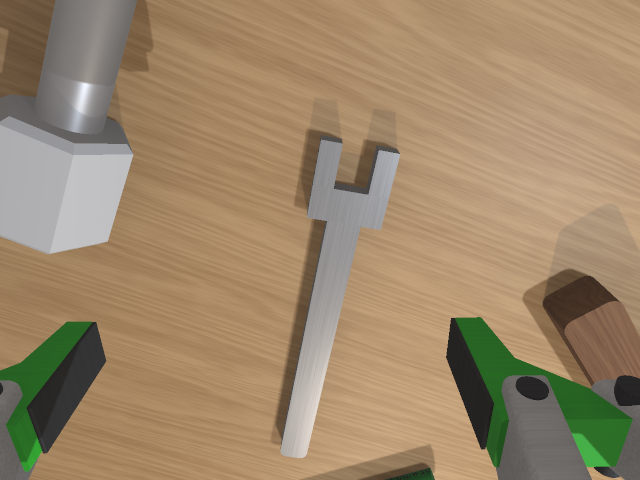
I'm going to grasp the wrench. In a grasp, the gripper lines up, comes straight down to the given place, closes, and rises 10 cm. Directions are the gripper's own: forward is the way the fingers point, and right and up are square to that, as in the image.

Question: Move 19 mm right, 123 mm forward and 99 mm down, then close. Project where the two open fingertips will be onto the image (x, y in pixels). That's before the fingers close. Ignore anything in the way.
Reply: (275, 350) and (406, 349)

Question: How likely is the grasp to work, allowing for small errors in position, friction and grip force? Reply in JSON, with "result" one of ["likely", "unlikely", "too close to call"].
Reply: {"result": "likely"}

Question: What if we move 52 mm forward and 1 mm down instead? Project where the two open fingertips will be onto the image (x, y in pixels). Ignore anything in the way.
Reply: (175, 237) and (404, 234)

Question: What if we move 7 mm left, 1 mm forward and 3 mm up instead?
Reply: (66, 330) and (415, 326)
